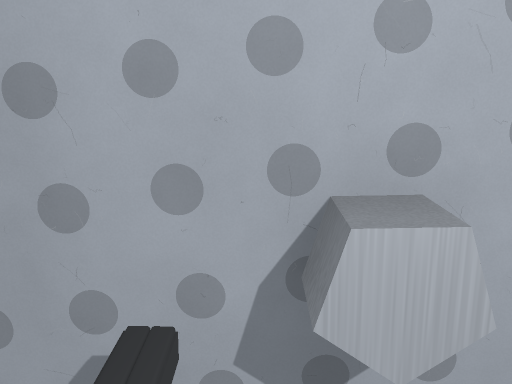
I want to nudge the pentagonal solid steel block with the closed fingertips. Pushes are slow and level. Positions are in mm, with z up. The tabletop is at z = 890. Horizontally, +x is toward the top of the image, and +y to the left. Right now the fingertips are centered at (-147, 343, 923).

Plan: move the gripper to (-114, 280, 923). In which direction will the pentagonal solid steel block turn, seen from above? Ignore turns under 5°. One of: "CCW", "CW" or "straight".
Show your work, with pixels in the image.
The push goes from (152, 343) to (352, 249).
In the image, it goes mostly right.
The center of mass is at (387, 275). Projected to the push's height, it's at (400, 294).
The push's line passes above the center of mass.
Pushing right, above the center of mass, turns it clockwise.
Answer: CW
